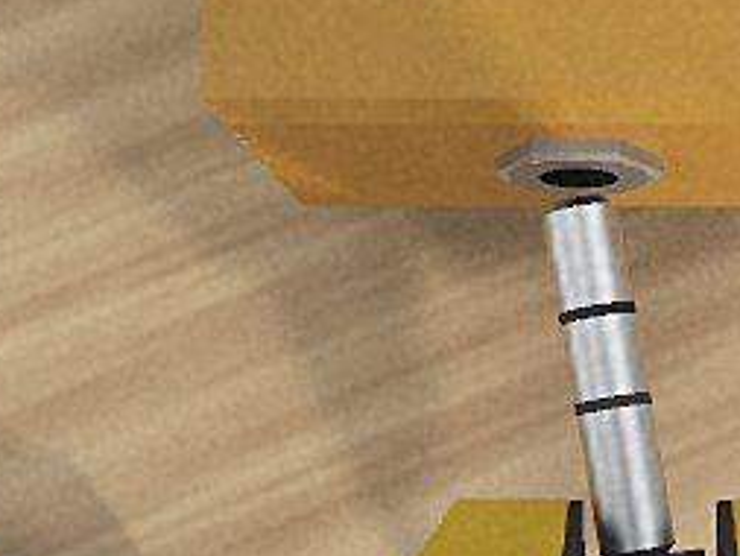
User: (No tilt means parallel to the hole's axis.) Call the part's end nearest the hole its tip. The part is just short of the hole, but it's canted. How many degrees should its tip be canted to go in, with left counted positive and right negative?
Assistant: -10°

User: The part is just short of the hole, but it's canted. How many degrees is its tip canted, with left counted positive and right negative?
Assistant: +10°
